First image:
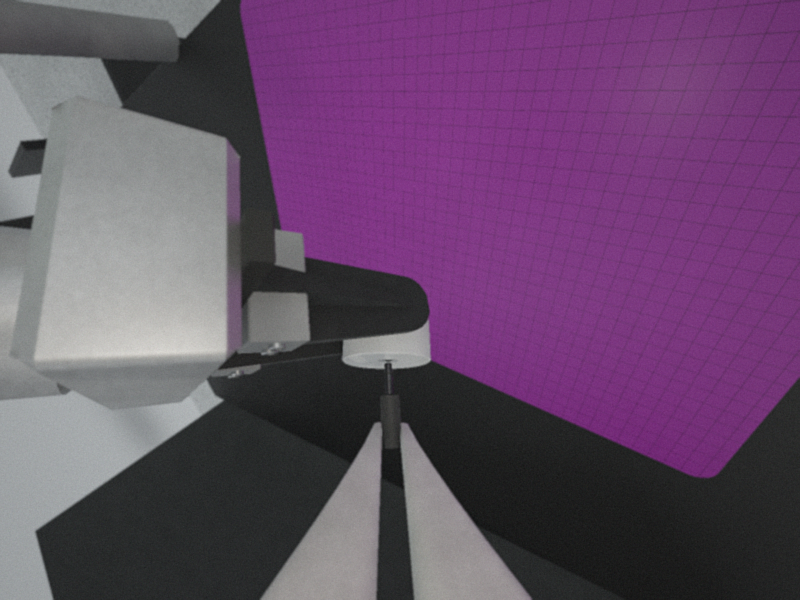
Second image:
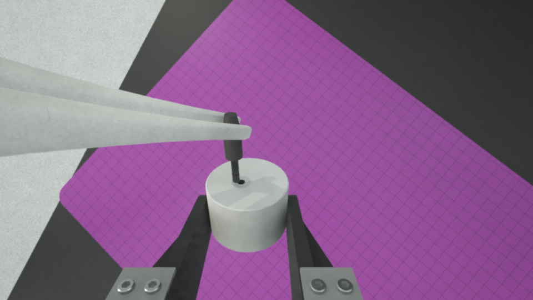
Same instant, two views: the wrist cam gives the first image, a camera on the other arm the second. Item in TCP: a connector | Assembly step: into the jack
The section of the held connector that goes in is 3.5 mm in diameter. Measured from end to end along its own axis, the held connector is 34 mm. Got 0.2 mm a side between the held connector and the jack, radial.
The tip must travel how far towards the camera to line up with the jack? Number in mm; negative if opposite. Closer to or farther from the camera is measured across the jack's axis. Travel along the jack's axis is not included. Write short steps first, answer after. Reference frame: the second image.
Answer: The second image: tip at x=236, y=181, jack at x=241, y=182
The first image: tip at x=388, y=362, jack at x=388, y=360
Let g be the gap along the axis, d the offset away from the second image's camera, and s the offset to the right in the second image
s ≈ -2.3 mm
In the second image it looks 0.4 mm out along the axis: 0.78 g + 0.63 d + 0.01 s = 0.4
In the first image it looks -0.1 mm across the axis (right is positive): 0.9 d - 0.44 s = -0.1
Solving: g = 1.5 mm, d = -1.2 mm
Answer: -1.2
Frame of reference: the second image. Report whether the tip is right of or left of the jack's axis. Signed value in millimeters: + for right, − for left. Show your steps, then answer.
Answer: Tip at x=236, y=181, jack at x=241, y=182
Gap along the axis ≈ 1.5 mm
Pushed straight in, it lands at x=236, y=184
Its miss has a component of 4.8 px left
Scale that way ≈ 2.09 px/mm
Offset = 4.8 / 2.09 = 2.3 mm
Answer: -2.3
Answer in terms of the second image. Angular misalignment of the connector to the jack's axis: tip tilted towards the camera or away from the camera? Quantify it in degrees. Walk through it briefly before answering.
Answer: If it were straight, the connector would be seen about 51° from end-on
It's seen about 54° from end-on
Its rear end leans 54 - 51 = 3° away from the camera, so its tip points towards the camera
Answer: towards, 3°
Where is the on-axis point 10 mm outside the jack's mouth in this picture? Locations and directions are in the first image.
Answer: x=388, y=383
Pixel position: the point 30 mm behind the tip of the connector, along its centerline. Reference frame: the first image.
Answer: x=391, y=436
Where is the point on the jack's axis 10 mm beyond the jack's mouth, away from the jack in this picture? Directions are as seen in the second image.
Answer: x=240, y=165
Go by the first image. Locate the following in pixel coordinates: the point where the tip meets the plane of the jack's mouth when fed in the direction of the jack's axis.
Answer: x=388, y=359
